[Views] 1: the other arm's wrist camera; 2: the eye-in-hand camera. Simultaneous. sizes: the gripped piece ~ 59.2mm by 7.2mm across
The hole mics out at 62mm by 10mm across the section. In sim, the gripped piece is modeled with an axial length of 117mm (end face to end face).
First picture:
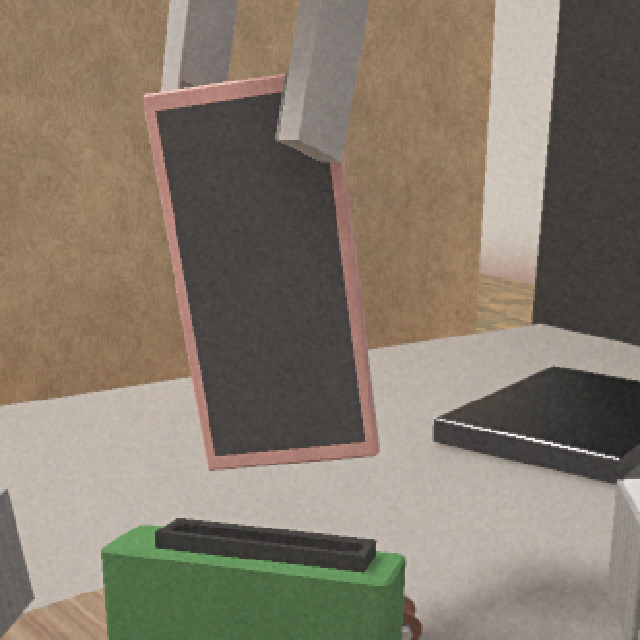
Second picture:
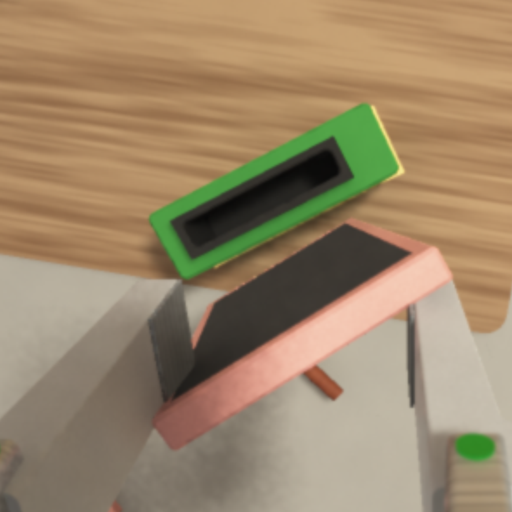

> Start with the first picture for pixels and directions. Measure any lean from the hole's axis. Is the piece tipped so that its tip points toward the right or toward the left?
Its tip points toward the right.
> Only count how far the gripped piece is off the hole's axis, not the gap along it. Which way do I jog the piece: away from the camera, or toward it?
toward
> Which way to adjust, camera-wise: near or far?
Near.
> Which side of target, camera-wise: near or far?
Far.
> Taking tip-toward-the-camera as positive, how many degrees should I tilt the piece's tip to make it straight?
-6 degrees
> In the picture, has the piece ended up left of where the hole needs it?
No
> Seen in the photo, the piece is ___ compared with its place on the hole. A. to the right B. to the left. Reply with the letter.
A
